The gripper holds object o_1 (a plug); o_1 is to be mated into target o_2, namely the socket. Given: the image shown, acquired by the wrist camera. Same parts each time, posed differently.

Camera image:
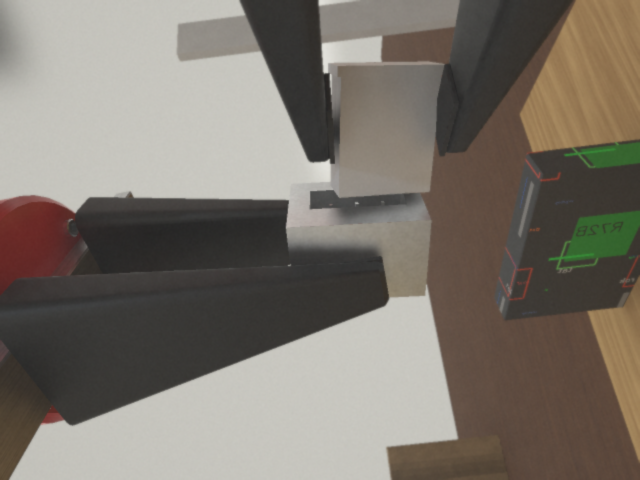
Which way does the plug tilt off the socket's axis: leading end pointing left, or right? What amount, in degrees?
3° left

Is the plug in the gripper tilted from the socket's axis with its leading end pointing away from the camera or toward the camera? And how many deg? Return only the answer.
8° toward
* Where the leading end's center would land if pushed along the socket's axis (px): [378, 195]
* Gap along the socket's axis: 1.5 mm

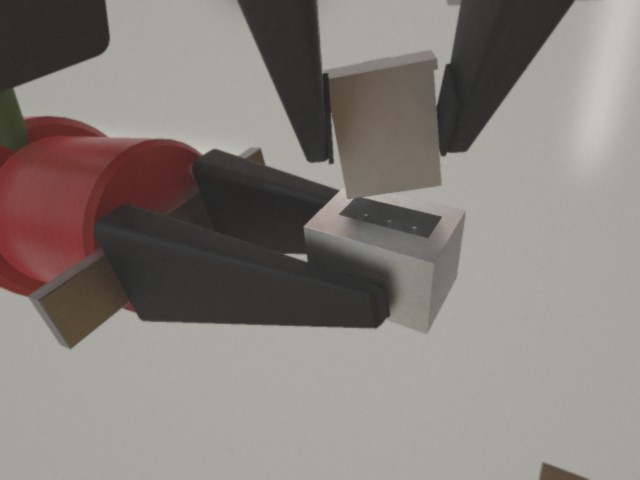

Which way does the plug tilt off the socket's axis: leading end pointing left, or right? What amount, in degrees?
8° right

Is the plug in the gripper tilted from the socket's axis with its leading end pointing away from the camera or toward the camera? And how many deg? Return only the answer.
4° toward
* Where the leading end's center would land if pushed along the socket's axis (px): [392, 201]
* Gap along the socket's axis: 4.6 mm

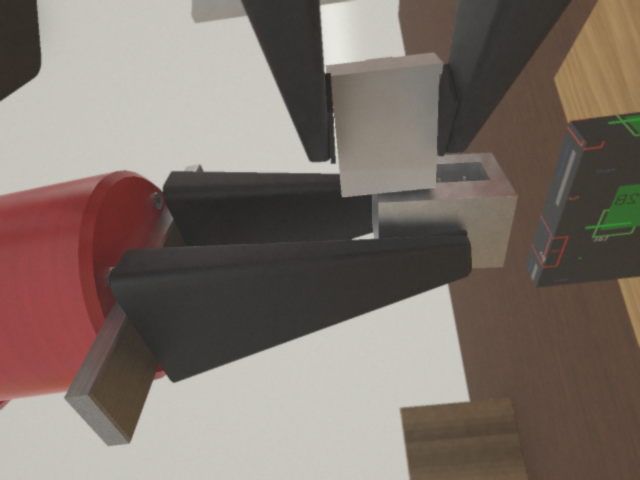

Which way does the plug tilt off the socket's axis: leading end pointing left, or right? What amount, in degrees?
3° right

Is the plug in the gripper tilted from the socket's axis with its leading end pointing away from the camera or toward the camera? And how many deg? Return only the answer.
2° toward
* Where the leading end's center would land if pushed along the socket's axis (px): [386, 187]
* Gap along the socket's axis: 0.7 mm

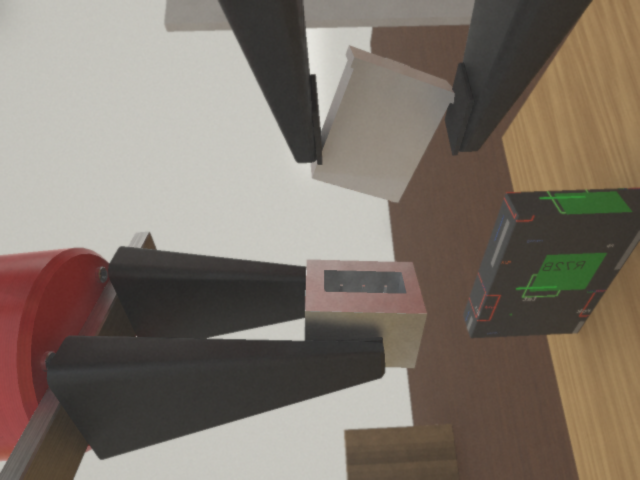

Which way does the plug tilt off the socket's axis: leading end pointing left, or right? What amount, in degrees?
17° left
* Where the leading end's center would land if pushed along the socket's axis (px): [344, 281]
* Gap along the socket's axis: 29.8 mm

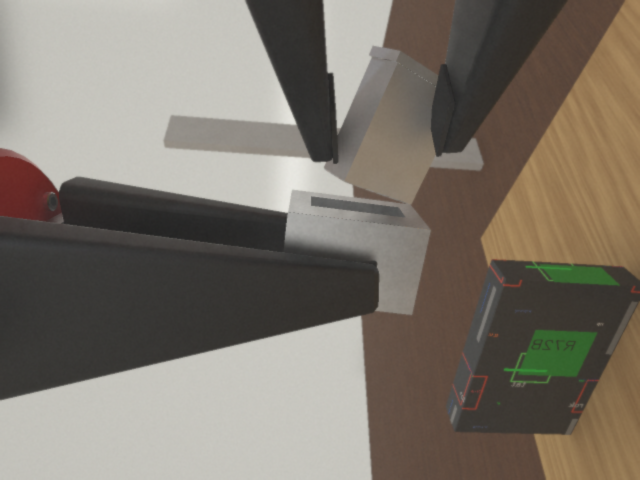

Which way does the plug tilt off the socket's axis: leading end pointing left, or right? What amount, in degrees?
15° left

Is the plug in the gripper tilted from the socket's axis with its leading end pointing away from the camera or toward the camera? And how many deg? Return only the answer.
6° toward
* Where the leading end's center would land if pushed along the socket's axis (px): [364, 210]
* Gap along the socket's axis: 5.3 mm

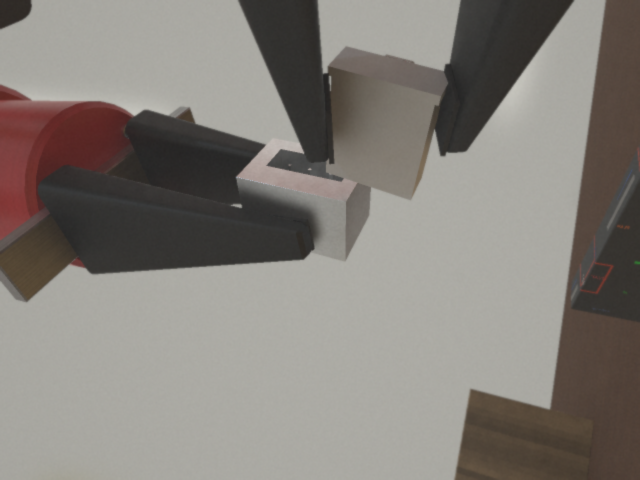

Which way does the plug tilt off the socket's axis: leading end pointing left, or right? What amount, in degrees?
4° left

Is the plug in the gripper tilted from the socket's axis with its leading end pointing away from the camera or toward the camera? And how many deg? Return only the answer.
7° away
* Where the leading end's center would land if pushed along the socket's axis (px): [372, 195]
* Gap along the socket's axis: 5.6 mm

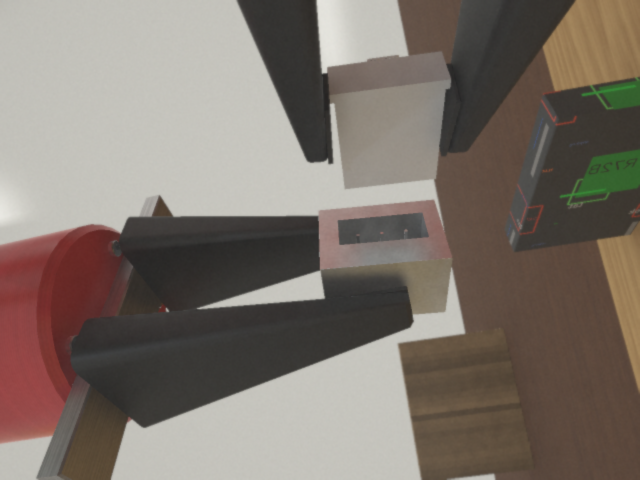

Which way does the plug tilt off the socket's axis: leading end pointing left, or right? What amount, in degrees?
0°

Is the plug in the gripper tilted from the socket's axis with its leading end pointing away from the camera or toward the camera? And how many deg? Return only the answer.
10° away
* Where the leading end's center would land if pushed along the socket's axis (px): [387, 212]
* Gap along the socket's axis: 12.9 mm
